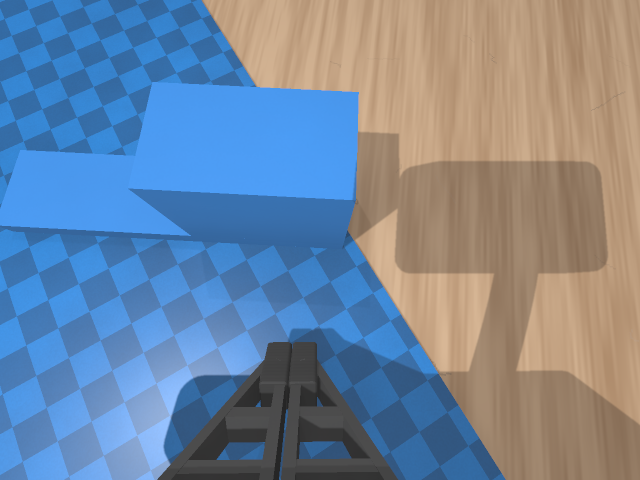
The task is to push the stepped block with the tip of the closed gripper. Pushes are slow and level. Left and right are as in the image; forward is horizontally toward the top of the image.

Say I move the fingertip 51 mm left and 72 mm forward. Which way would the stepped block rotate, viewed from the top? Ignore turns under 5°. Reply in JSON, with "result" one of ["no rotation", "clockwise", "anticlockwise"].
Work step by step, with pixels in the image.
The push goes from (292, 354) to (182, 184).
In the image, it goes mostly up.
The center of mass is at (233, 183). Projected to the push's height, it's at (239, 194).
The push's line passes left of the center of mass.
Pushing up, left of the center of mass, turns it clockwise.
Answer: {"result": "clockwise"}
